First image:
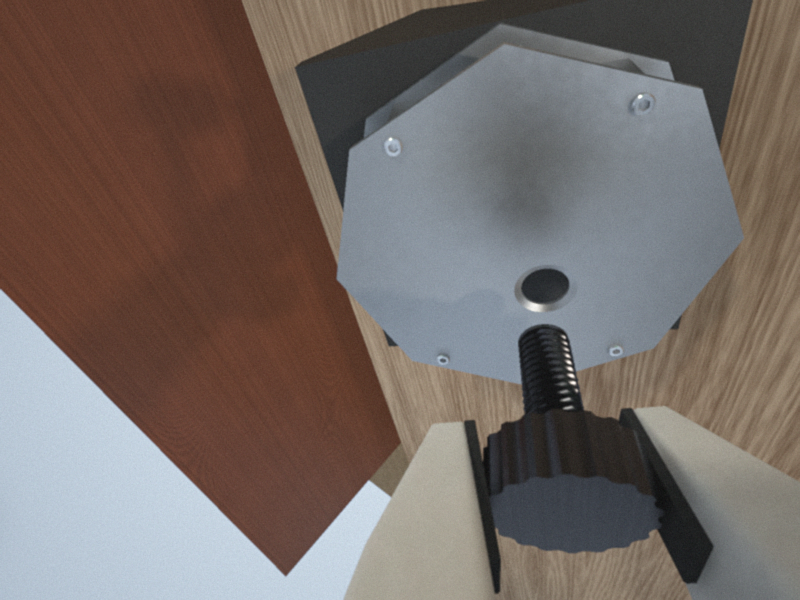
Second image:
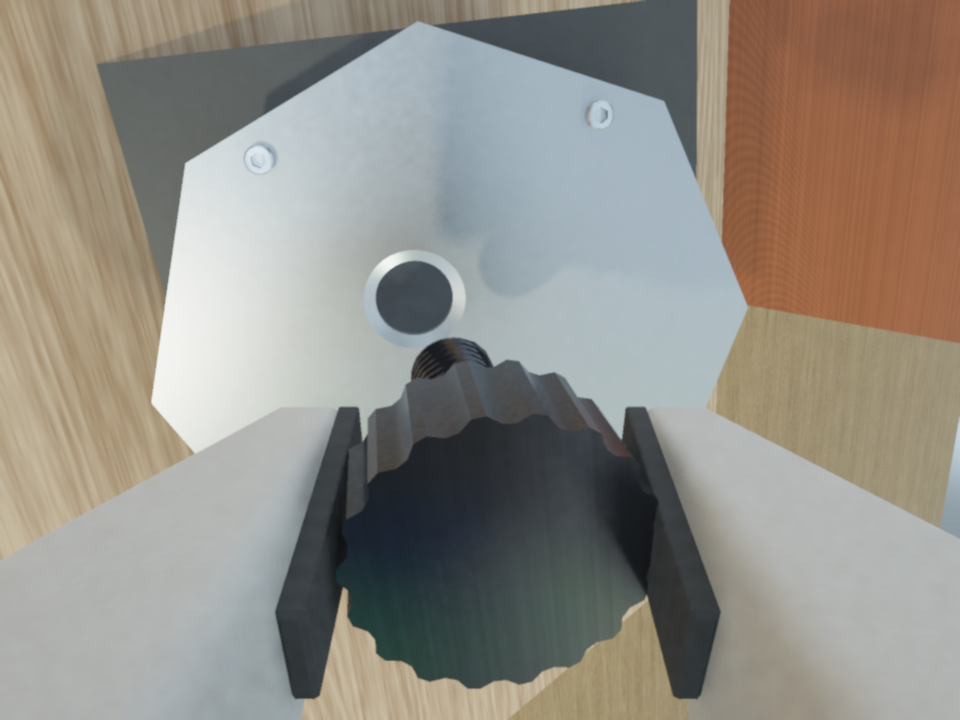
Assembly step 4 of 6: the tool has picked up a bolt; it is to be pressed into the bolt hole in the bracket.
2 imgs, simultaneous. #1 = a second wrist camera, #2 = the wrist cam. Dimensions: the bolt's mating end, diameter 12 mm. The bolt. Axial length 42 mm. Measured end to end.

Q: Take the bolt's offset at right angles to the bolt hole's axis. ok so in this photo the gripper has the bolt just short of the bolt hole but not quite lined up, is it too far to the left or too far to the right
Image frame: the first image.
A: too far to the left
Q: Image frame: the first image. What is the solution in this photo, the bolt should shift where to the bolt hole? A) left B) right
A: B
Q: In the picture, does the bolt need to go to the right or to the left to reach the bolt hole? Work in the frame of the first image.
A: It needs to go to the right.
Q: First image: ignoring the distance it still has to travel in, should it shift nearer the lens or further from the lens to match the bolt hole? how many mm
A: further from the lens, 4 mm
